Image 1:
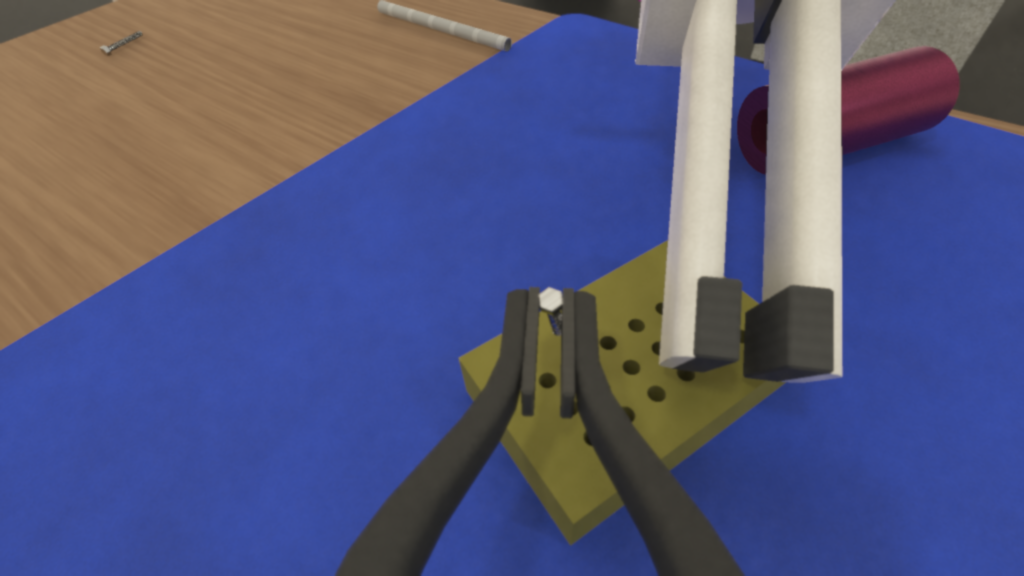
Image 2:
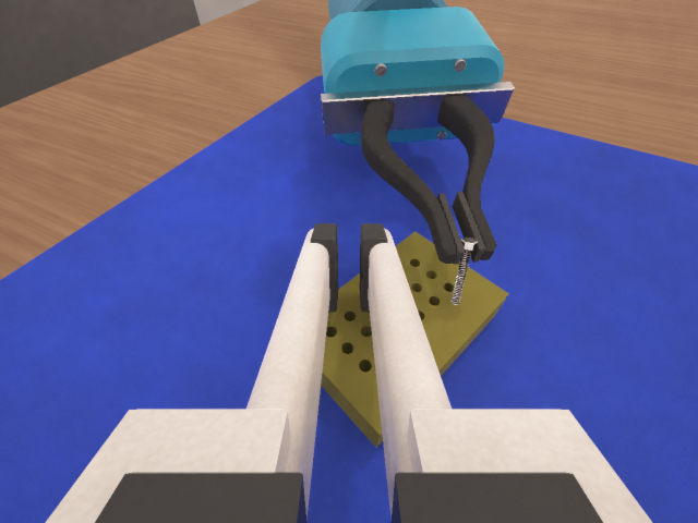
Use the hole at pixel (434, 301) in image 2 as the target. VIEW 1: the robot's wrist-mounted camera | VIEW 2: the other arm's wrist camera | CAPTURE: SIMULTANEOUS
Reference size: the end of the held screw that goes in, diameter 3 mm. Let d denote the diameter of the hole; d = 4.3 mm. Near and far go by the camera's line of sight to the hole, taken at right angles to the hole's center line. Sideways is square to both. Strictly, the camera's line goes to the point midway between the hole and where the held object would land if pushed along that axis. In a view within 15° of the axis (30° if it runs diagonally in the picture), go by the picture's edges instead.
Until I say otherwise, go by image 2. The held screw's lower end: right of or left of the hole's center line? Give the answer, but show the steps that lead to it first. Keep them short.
Leading end at [454, 302], hole at [434, 301]
Gap along the axis ≈ 5.7 mm
Pushed straight in, it lands at [451, 311]
Its miss has a component of 19.3 px right
Scale that way ≈ 2.78 px/mm
Offset = 19.3 / 2.78 = 6.9 mm
=> right
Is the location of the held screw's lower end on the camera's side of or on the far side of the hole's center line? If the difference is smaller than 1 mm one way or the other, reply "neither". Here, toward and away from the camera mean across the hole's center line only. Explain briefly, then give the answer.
Image 2: leading end at [454, 302], hole at [434, 301]
Image 1: leading end at [558, 330], hole at [578, 361]
Let g be the gap along the axis, d the offset away from image 2's camera, and s the offset to the right in image 2
s ≈ 7.0 mm
In image 2 it looks 2.0 mm out along the axis: 0.59 g + 0.81 d - 0.04 s = 2.0
In image 1 it looks 6.8 mm out along the axis: 0.53 g - 0.74 d + 0.41 s = 6.8
Solving: g = 5.6 mm, d = -1.3 mm
=> camera's side
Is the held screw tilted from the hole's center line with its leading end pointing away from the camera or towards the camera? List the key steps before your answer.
Leading end at [454, 302]
20 mm back along its center line: [466, 253]
If it were straight, that would be at [470, 267]
The difference has a component of 15.2 px away from the camera
At about 2.25 px/mm, that's 15.2 / 2.25 = 6.8 mm
Its upper end leans asin(6.8 / 20) = 20° that way, so its leading end points towards the camera
=> towards
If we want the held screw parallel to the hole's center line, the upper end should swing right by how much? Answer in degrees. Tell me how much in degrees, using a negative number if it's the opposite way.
8
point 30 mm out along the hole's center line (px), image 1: [585, 281]
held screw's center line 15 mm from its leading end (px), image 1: [554, 313]
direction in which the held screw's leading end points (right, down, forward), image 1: [0.15, 0.32, 0.93]
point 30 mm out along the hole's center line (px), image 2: [453, 248]
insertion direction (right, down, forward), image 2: [0.00, 0.64, 0.77]
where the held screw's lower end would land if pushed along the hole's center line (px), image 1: [558, 343]
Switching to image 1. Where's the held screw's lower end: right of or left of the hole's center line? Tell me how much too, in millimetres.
5.3 mm left
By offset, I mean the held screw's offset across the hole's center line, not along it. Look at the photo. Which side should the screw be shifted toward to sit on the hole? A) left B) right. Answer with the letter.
B
